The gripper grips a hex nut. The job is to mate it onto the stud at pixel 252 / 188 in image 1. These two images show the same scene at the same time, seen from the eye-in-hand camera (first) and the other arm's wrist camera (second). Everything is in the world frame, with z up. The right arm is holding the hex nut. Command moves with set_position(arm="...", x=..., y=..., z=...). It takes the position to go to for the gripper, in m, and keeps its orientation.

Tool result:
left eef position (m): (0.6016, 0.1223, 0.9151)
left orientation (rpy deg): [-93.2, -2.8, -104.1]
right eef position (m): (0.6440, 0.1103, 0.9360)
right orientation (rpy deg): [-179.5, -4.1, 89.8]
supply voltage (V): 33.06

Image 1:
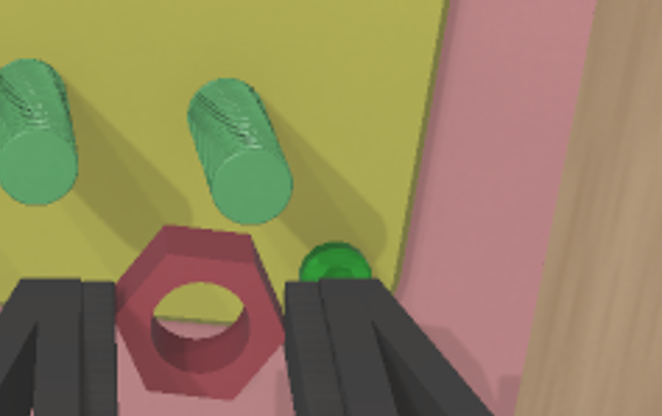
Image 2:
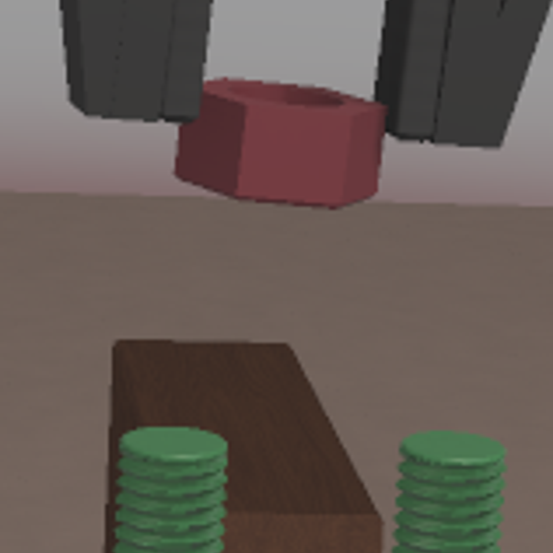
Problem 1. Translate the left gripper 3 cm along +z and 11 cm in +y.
set_position(arm="left", x=0.6016, y=0.2323, z=0.9451)
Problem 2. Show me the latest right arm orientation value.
[-179.5, -4.1, 89.8]
